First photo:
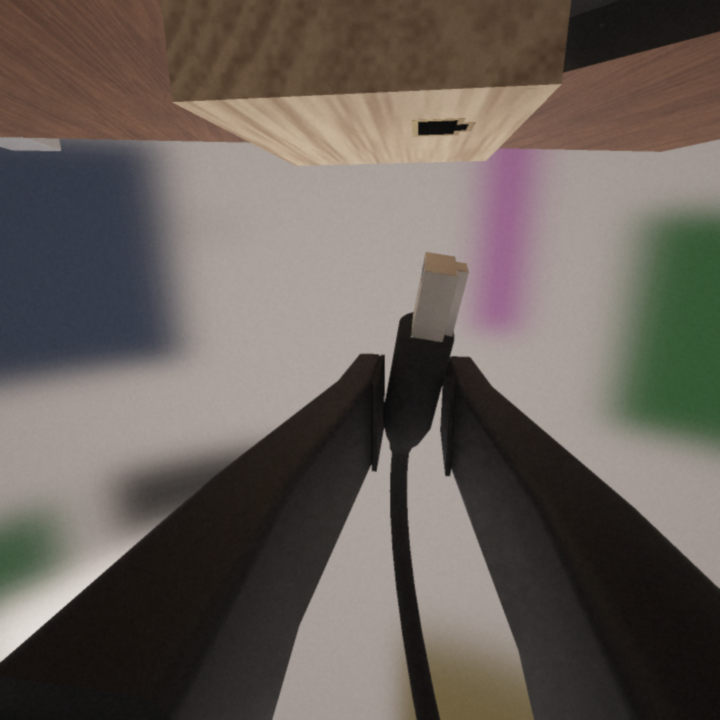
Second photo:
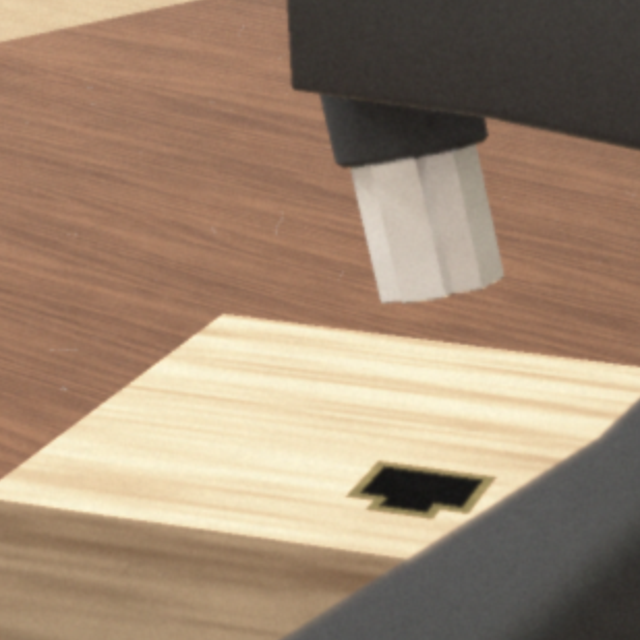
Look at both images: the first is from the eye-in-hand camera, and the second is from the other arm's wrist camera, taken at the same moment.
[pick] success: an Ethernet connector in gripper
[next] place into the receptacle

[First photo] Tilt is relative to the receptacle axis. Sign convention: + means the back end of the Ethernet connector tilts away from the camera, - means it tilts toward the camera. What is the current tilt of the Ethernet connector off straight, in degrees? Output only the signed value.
+15.1

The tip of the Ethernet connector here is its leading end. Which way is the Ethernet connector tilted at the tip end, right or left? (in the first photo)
Right

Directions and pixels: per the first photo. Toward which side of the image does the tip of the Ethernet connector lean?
Right

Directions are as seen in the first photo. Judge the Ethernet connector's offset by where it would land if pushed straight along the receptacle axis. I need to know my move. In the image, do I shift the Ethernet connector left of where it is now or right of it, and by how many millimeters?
Left of it, 2.0 mm

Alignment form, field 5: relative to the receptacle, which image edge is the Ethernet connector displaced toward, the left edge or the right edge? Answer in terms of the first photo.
Right edge

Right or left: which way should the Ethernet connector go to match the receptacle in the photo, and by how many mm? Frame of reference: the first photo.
Left, 2.0 mm

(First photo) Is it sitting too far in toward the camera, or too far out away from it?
Too far in toward the camera
